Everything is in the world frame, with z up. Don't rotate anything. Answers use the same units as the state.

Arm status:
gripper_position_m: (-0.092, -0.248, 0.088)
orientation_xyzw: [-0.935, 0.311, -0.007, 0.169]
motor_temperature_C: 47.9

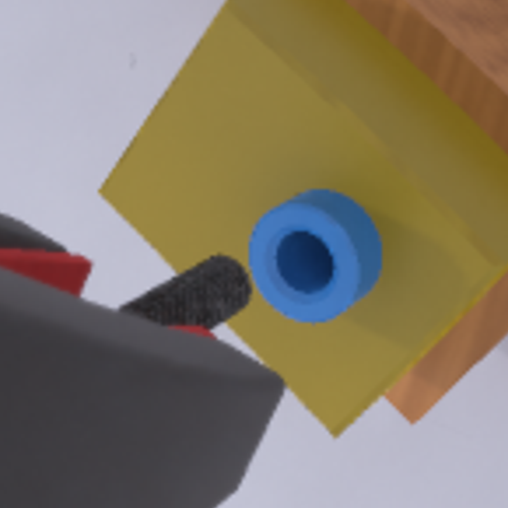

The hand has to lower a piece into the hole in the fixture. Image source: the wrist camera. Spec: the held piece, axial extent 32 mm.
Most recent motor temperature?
47.9 C
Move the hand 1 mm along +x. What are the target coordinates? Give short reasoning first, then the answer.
Now at (-0.092, -0.248, 0.088)
Move by (0.001, 0.000, 0.000)
x: -0.092 + 0.001 = -0.091
y: -0.248 + 0.000 = -0.248
z: 0.088 + 0.000 = 0.088
=> (-0.091, -0.248, 0.088)
